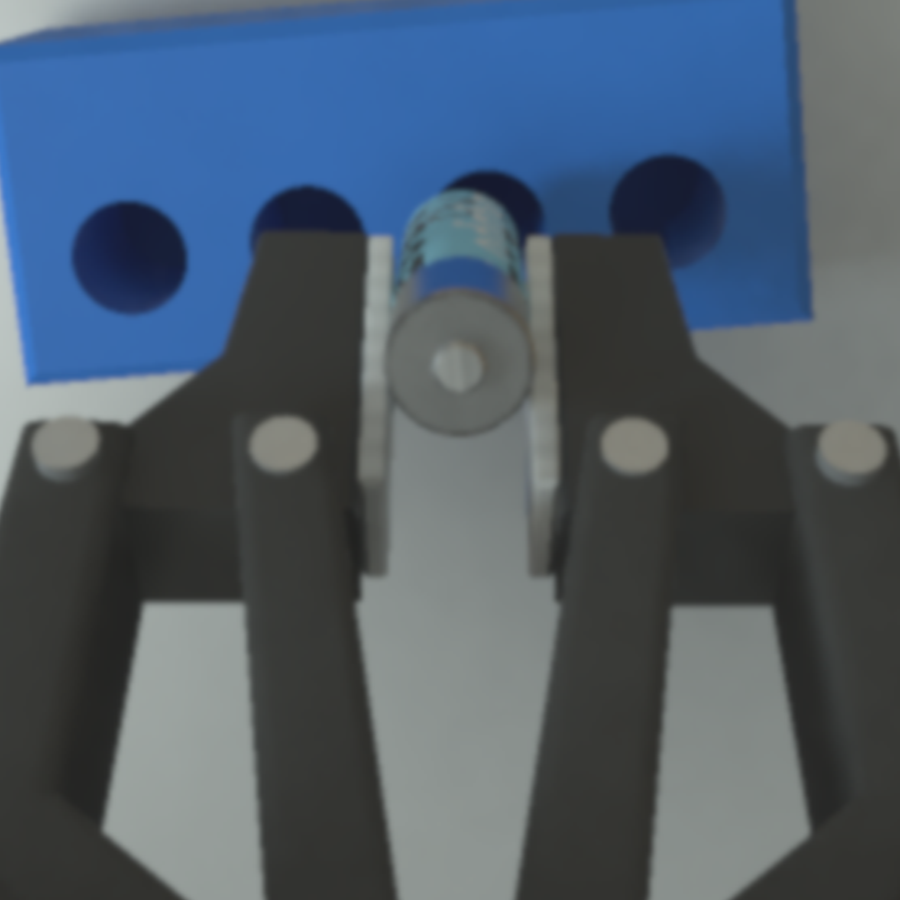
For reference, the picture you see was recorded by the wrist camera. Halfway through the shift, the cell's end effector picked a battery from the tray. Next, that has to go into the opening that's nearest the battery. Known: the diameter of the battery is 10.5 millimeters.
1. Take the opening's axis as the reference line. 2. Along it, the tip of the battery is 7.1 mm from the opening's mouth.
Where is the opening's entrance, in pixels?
(487, 227)
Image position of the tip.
(460, 247)
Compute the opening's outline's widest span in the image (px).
118 px
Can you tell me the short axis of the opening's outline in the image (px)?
115 px
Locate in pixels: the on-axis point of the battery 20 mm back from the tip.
(460, 292)
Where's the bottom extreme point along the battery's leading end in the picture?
(460, 301)
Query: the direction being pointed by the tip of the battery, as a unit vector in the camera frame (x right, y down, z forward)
[0.00, -0.19, 0.98]
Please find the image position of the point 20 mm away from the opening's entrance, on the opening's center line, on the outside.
(486, 268)
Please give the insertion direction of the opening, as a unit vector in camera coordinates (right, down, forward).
[0.01, -0.19, 0.98]
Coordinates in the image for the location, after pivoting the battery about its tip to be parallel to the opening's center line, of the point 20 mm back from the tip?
(456, 292)
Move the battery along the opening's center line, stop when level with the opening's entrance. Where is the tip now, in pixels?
(461, 233)
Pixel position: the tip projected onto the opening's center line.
(487, 241)
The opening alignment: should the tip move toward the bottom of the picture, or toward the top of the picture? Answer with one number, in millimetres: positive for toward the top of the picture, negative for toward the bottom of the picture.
0.6
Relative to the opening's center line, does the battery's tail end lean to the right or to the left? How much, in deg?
right, 1 degree
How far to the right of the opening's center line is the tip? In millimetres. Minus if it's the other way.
-2.4
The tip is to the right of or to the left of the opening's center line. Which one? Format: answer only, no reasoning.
left
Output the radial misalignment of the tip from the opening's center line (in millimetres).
2.5 mm
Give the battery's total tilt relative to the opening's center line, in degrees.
1 degree
